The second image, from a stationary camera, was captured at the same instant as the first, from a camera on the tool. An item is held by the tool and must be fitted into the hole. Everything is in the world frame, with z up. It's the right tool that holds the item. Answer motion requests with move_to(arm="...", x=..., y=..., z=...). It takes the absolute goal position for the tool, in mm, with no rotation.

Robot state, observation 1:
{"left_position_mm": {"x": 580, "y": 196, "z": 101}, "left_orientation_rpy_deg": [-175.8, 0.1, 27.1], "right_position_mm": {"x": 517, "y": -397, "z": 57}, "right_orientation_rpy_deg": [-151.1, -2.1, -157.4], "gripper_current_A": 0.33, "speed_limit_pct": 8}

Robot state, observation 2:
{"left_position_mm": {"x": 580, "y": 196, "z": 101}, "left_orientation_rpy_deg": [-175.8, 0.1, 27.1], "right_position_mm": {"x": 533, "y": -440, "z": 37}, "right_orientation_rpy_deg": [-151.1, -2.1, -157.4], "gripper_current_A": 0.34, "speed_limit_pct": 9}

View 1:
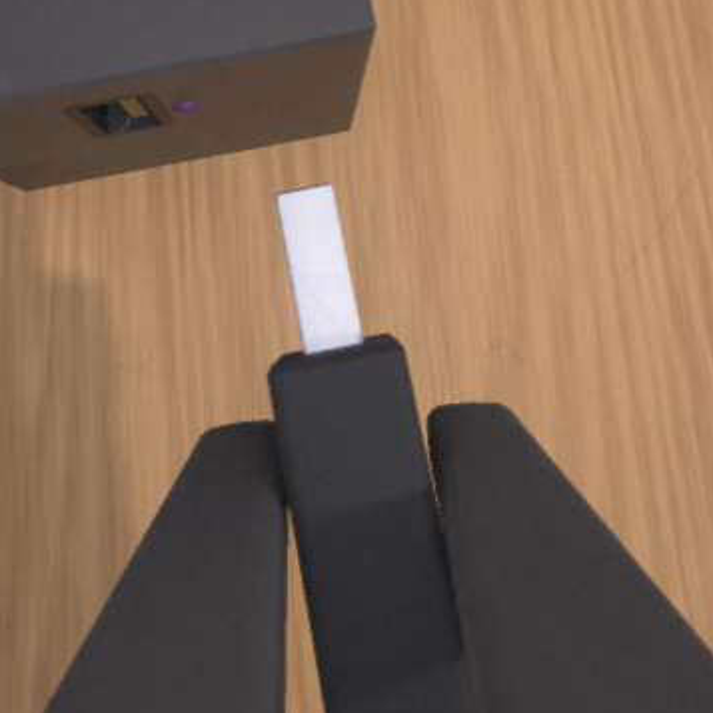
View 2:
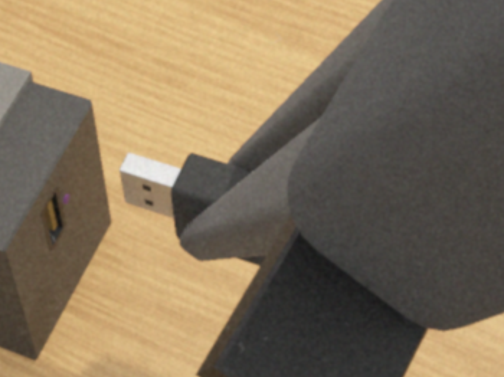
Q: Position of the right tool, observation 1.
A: {"x": 517, "y": -397, "z": 57}

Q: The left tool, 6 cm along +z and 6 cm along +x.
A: move_to(arm="left", x=640, y=196, z=161)
